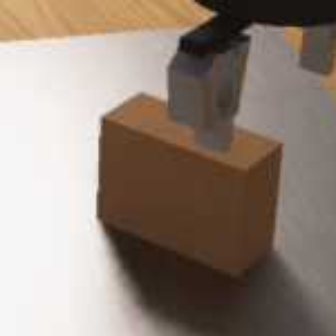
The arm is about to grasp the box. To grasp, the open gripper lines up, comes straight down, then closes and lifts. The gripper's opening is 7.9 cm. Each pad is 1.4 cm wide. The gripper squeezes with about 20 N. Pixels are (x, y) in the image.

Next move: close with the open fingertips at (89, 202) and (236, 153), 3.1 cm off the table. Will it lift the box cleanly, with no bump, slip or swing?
Yes.
